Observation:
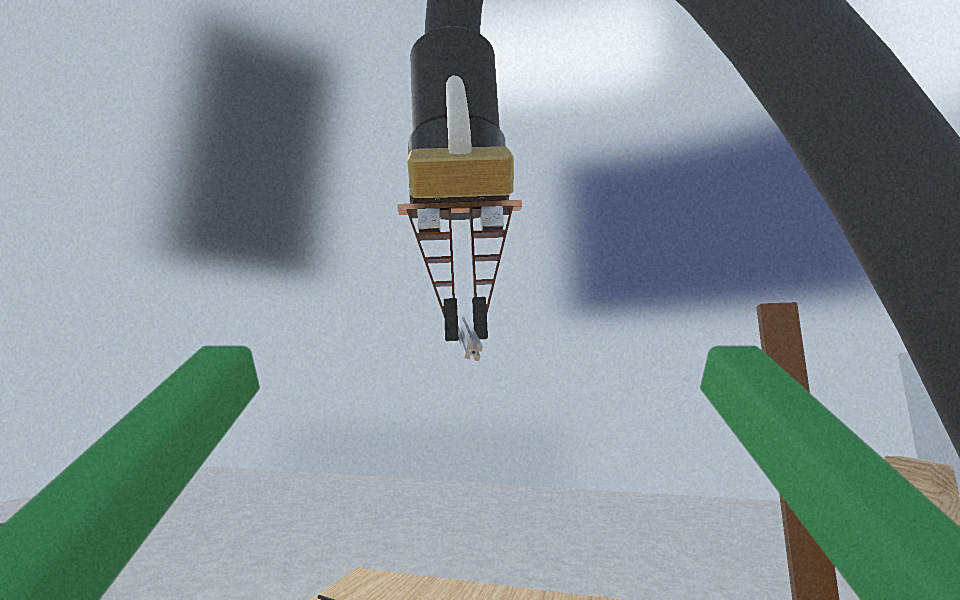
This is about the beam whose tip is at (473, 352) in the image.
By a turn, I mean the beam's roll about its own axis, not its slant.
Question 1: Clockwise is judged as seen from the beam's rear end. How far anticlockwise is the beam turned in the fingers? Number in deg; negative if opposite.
+16

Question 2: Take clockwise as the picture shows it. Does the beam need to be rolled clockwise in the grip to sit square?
No
